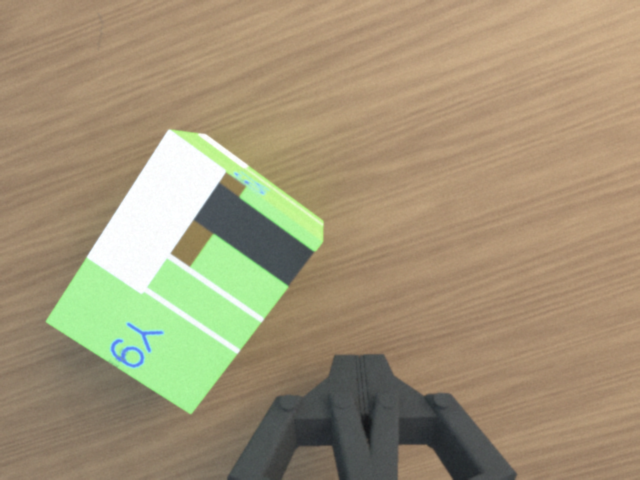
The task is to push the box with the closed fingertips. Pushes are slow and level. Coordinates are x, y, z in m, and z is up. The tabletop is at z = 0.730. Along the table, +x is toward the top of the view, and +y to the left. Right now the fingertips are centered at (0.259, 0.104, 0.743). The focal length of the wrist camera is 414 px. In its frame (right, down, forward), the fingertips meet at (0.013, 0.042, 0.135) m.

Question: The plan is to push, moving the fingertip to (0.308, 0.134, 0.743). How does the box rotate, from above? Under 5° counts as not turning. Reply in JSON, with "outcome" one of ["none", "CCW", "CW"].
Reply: {"outcome": "CCW"}
